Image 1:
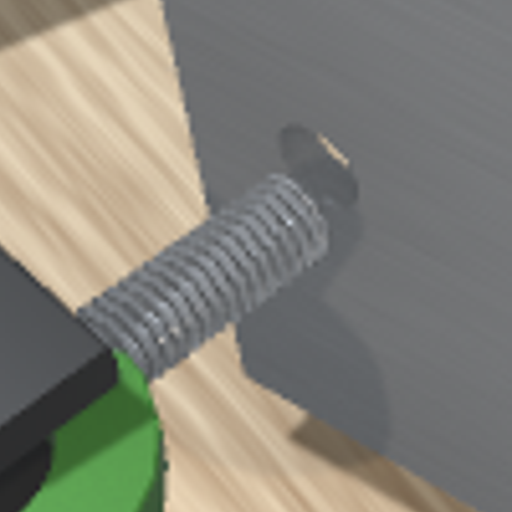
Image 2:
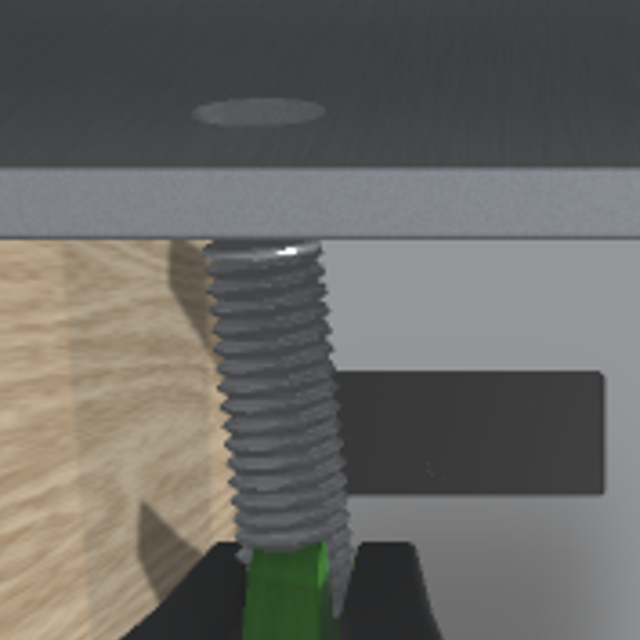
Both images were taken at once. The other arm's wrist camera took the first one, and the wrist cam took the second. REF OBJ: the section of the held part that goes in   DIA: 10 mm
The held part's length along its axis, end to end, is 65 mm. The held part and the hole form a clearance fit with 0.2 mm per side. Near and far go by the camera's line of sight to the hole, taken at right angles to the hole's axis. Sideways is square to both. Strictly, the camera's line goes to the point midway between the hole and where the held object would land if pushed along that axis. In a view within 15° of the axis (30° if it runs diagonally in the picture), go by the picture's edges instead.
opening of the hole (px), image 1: [318, 166]
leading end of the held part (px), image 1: [298, 215]
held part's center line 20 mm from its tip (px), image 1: [142, 326]
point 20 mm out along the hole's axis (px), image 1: [184, 295]
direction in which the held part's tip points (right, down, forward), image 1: [0.68, -0.51, 0.52]
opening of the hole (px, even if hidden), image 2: [262, 175]
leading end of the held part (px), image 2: [261, 240]
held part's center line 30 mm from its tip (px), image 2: [300, 594]
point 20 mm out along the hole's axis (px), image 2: [274, 418]
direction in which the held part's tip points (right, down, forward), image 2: [-0.07, -0.95, -0.30]
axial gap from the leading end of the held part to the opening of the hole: 6 mm
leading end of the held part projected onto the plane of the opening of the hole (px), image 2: [258, 169]
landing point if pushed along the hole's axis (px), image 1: [335, 179]
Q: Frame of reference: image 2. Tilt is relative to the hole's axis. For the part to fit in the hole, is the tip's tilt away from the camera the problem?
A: Yes
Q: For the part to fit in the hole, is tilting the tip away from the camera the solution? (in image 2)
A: No
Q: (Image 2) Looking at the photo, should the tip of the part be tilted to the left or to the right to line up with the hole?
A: To the right.
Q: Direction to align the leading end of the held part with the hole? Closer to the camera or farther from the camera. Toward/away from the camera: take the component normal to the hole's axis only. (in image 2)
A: closer
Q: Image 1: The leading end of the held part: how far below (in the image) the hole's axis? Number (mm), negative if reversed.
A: 2
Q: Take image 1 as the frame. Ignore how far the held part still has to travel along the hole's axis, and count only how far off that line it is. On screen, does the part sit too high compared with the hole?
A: No
